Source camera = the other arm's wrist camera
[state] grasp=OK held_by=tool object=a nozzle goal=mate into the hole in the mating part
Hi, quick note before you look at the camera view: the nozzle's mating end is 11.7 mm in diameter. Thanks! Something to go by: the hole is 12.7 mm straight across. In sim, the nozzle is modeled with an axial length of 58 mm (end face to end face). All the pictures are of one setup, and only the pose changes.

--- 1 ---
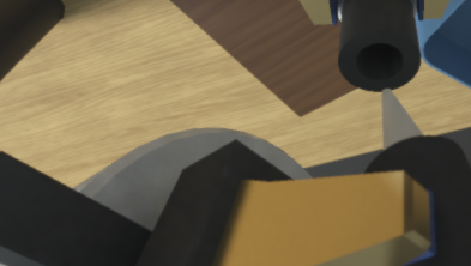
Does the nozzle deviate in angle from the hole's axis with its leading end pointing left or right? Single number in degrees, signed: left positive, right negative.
11
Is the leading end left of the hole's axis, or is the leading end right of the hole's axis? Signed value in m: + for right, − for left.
0.0013
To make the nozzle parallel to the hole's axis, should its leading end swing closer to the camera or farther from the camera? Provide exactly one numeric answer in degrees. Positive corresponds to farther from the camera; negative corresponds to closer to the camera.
-2
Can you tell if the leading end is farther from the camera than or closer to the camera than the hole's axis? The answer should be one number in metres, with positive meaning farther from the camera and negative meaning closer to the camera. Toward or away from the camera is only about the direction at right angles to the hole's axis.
-0.0010

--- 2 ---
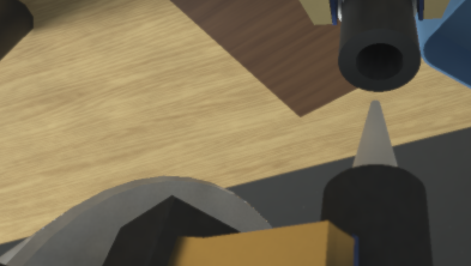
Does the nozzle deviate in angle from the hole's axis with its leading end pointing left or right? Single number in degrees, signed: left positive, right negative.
-2
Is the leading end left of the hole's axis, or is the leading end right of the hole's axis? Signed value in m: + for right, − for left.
-0.0015
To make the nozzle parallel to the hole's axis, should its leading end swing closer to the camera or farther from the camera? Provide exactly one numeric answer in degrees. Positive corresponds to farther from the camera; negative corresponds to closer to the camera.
4
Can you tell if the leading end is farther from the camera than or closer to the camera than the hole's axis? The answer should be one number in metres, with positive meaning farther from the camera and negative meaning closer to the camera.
0.0041
